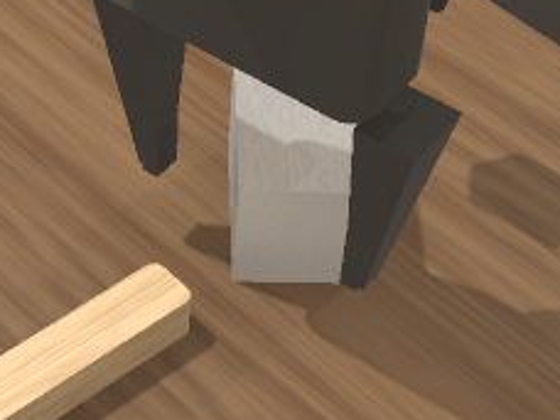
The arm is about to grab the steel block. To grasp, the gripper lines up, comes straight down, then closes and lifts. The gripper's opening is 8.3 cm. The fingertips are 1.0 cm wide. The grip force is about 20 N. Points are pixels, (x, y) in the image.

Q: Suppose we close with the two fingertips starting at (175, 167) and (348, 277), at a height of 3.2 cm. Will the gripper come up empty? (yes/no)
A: yes
